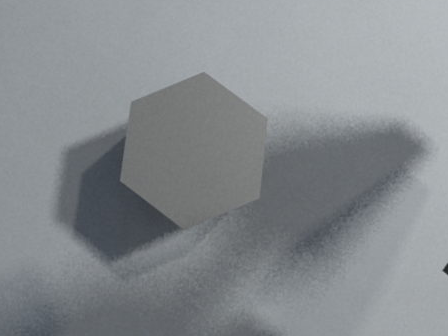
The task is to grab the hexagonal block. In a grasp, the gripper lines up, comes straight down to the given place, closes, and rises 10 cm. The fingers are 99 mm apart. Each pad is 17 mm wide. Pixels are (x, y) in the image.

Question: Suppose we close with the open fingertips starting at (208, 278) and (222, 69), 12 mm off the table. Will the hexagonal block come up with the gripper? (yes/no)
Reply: yes
